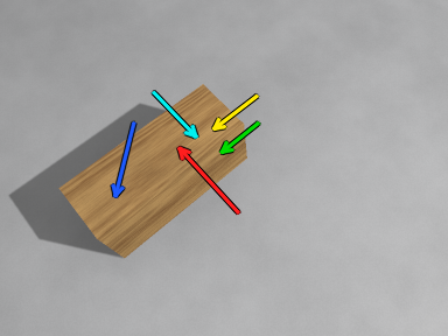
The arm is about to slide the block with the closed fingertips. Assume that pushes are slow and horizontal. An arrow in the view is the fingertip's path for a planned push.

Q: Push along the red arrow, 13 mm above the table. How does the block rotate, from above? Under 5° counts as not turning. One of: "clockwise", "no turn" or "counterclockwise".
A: counterclockwise
